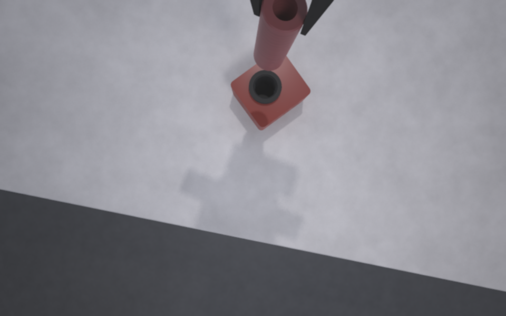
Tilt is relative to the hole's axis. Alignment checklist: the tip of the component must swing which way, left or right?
right
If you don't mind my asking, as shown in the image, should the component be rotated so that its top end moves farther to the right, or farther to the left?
Its top end should move 4° farther to the left.
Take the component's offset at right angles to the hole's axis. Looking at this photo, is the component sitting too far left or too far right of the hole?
It's sitting too far left.
